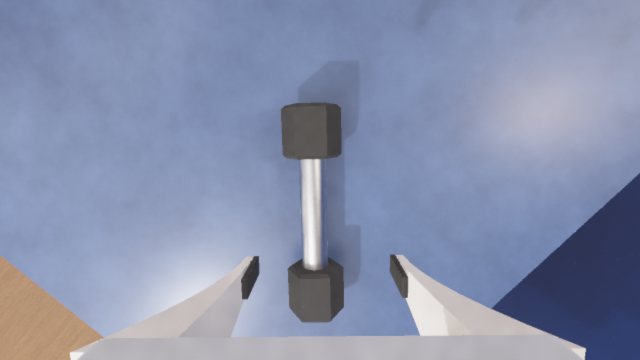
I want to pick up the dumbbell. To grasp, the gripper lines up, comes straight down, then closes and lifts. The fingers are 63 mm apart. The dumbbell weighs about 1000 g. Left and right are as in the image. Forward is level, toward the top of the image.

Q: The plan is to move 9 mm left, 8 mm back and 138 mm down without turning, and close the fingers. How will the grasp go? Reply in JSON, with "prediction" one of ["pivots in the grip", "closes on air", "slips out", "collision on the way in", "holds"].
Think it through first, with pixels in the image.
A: Open fingertips: [279, 211] and [347, 210]
Their height above the table: 19 mm
Way in: clear.
The fingers overlap it by 15 mm from their tips.
Width at the pads: 23 mm
Once gripped, the pads press on it head-on.
Weight: about 1000 g
Center of mass: [313, 212], 0 mm horizontally from the middle of where it's gripped
The pads can hold that.
Answer: {"prediction": "holds"}

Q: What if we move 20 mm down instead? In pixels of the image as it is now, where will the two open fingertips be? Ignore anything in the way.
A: [266, 249] and [381, 248]

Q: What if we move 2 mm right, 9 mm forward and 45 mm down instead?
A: [277, 220] and [378, 219]

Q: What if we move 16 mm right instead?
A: [292, 264] and [422, 263]

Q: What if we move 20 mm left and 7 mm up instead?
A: [213, 270] and [349, 268]

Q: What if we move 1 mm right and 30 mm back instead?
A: [263, 321] and [389, 320]

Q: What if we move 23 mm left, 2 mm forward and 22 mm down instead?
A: [226, 244] and [340, 242]

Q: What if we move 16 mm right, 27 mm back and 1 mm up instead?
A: [292, 316] and [419, 315]
